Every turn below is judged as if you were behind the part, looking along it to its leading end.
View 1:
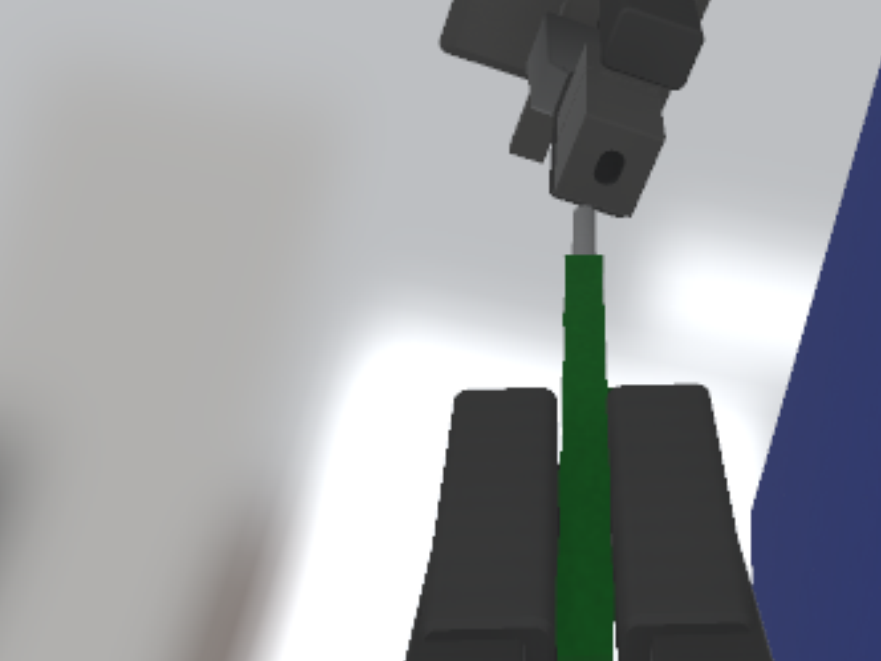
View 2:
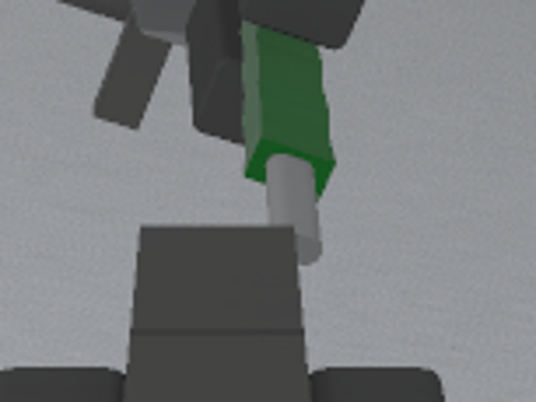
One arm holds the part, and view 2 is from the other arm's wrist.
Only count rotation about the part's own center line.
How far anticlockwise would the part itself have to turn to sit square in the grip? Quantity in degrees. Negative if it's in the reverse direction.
0
